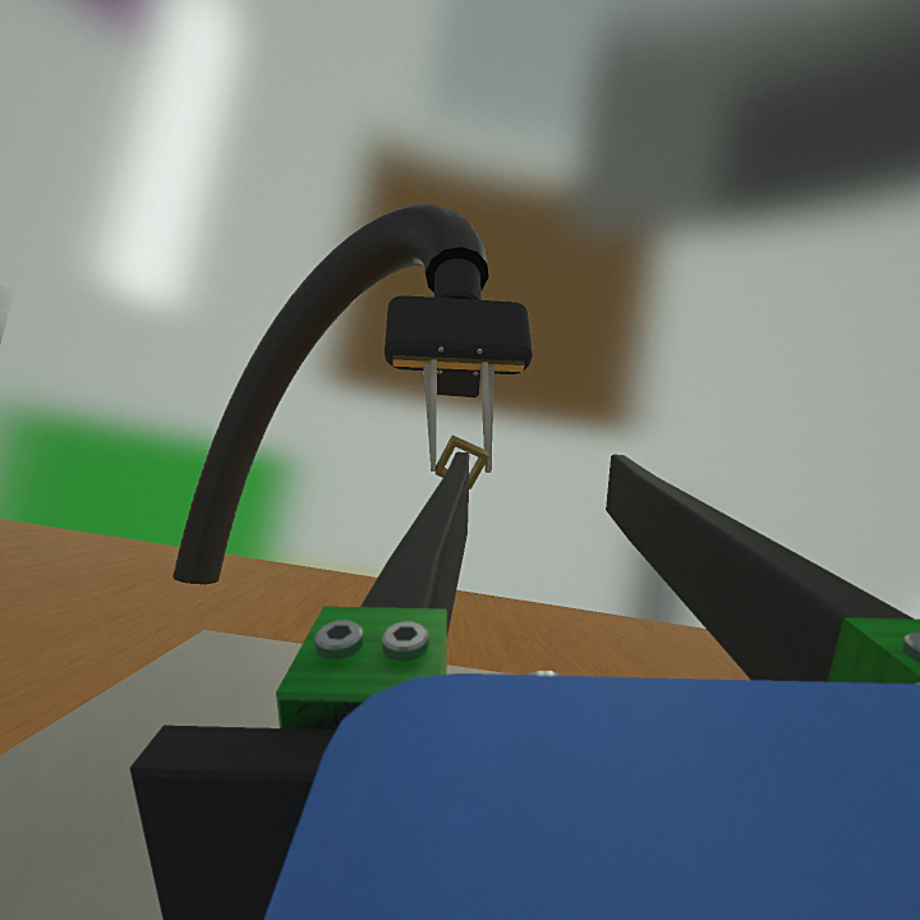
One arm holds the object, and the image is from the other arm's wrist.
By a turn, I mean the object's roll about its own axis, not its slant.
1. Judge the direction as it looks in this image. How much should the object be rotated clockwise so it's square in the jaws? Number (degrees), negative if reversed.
-24

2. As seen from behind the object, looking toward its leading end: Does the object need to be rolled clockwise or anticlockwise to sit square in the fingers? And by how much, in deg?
Clockwise, 24°
